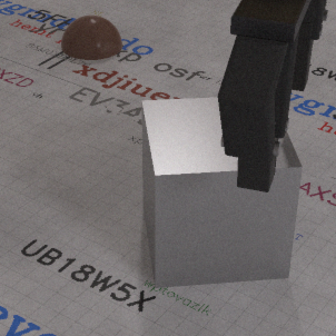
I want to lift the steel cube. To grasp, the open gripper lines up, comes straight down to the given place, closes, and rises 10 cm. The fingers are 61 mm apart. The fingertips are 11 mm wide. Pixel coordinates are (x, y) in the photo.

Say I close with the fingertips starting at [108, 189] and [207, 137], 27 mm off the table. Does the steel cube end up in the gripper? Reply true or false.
false
